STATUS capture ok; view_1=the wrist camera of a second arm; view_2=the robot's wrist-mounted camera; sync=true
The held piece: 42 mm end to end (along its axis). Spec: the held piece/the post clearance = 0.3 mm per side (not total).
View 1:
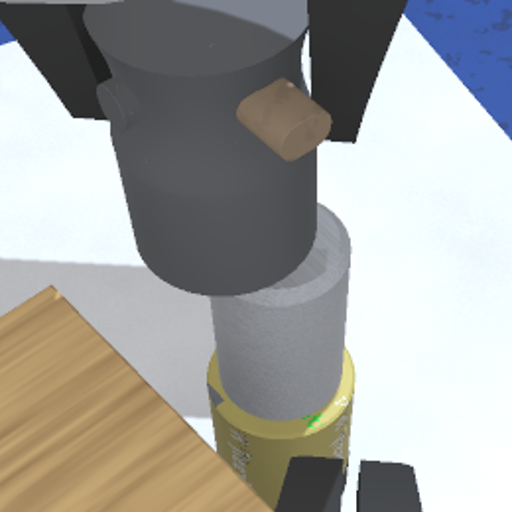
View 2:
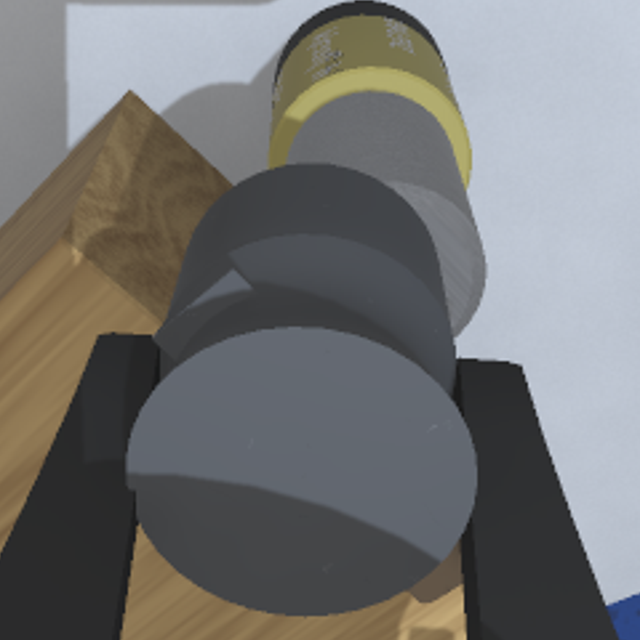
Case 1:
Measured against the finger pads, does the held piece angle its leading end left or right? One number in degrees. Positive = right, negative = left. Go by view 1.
1

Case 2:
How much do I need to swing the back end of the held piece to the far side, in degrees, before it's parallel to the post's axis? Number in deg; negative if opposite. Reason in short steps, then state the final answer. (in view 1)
If it were straight, the held piece would be seen about 43° from end-on
It's seen about 45° from end-on
Its back end leans 45 - 43 = 2° to the far side, so its leading end points to the near side
Answer: -2

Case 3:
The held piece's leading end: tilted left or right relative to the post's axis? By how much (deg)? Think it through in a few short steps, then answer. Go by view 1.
Leading end at (225, 227)
30 mm back along its center line: (208, 74)
If it were straight, that would be at (212, 78)
The difference has a component of 3.9 px left
At about 7.01 px/mm, that's 3.9 / 7.01 = 0.6 mm
Its back end leans asin(0.6 / 30) = 1° that way, so its leading end points right
Answer: 1° right

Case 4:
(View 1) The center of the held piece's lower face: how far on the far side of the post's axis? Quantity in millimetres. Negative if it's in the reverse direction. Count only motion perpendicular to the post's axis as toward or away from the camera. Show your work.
View 1: leading end at (225, 227), post at (277, 239)
View 2: leading end at (310, 285), post at (382, 285)
Let g be the gap along the axis, d the offset away from view 1's camera, and s the offset to the right in view 1
s ≈ -8.6 mm
In view 1 it looks 2.3 mm out along the axis: 0.67 g + 0.74 d + 0.03 s = 2.3
In view 2 it looks -1.1 mm out along the axis: 0.44 g - 0.9 d + 0.02 s = -1.1
Solving: g = 1.7 mm, d = 1.9 mm
Answer: 1.9

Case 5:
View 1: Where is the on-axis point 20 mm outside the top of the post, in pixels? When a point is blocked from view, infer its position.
(275, 148)

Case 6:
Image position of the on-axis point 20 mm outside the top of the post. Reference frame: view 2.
(392, 368)

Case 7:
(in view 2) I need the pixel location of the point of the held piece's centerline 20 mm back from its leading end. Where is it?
(306, 365)

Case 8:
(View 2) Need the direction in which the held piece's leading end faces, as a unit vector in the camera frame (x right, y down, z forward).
[0.08, -0.50, 0.86]

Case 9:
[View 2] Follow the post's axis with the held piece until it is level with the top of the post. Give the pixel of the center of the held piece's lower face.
(310, 279)

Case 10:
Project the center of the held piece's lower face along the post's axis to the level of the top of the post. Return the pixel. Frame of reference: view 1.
(226, 234)
